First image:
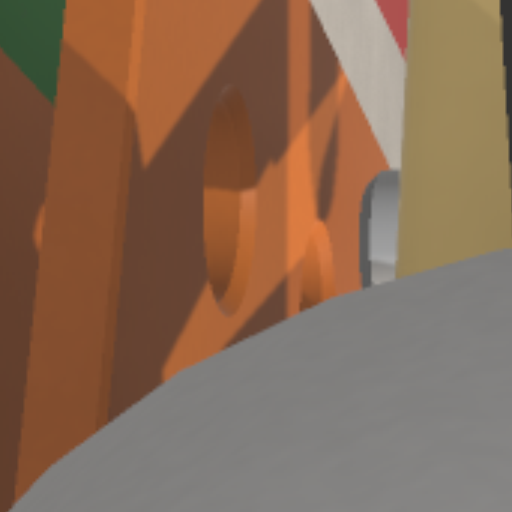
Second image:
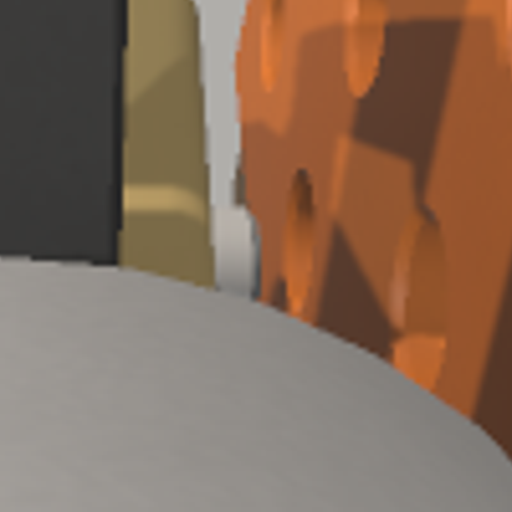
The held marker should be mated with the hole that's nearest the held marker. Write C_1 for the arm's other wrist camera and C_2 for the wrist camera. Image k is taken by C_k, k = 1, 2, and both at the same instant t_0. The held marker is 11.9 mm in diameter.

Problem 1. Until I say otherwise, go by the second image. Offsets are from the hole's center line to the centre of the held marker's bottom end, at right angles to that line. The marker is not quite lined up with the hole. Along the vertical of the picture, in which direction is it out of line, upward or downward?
Downward

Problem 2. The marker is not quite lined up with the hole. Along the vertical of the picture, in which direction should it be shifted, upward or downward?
Upward

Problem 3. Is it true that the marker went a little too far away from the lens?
Yes

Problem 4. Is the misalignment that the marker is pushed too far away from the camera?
Yes

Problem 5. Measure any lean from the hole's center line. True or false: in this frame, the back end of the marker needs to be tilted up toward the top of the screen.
True

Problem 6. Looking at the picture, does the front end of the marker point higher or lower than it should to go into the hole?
higher
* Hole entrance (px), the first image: [318, 313]
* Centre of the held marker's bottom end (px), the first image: [370, 250]
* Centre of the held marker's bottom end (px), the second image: [253, 266]
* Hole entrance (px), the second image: [298, 239]
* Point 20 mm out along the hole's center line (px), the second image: [91, 230]
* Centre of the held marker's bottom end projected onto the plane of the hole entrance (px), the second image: [288, 267]
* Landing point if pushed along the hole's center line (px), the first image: [323, 249]

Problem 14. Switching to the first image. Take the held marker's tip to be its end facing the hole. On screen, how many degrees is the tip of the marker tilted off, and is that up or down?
2°, down

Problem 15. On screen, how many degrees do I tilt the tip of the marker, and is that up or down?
2°, up
